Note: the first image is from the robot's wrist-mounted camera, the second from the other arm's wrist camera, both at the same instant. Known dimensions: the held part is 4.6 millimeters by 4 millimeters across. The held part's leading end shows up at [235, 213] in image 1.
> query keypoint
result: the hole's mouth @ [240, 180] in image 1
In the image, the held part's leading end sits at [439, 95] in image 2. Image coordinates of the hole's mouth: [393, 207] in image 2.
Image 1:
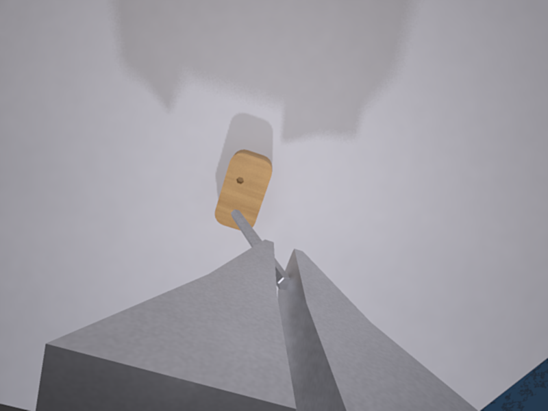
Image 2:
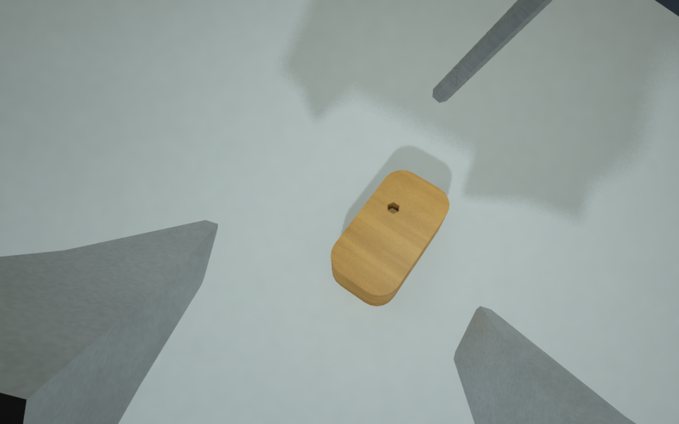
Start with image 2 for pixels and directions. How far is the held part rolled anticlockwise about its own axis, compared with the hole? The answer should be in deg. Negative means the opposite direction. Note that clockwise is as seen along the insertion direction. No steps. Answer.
0
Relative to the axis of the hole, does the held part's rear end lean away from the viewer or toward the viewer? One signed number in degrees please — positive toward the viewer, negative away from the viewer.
2
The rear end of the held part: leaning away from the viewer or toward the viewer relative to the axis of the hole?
Toward
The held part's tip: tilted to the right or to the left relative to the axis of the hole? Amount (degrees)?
20 degrees left
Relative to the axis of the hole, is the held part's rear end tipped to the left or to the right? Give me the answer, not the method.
Right
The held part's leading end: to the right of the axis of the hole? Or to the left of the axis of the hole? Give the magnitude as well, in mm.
5 mm right
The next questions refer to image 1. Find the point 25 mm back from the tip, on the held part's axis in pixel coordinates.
[250, 235]
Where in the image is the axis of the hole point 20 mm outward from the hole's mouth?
[236, 187]
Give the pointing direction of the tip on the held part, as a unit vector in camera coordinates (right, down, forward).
[-0.35, -0.32, 0.88]
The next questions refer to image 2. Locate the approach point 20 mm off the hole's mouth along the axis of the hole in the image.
[398, 183]
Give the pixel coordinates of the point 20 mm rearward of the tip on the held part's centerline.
[486, 48]
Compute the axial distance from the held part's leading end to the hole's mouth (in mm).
69
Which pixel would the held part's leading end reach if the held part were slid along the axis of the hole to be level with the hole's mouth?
[405, 209]
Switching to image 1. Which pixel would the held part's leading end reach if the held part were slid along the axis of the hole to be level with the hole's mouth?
[247, 179]
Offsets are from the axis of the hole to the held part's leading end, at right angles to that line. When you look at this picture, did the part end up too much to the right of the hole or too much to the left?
right
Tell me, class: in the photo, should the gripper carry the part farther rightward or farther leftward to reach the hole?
It should carry it farther leftward.
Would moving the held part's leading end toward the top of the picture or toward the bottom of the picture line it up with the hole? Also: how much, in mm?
0 mm
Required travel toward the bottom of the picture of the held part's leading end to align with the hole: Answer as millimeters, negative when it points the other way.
0
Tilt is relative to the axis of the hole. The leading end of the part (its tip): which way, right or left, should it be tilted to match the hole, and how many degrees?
Right, 20°
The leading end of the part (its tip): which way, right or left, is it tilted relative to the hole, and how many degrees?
Left, 20°
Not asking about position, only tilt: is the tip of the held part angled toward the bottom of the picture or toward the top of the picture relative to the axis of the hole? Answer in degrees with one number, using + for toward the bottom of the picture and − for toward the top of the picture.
-2
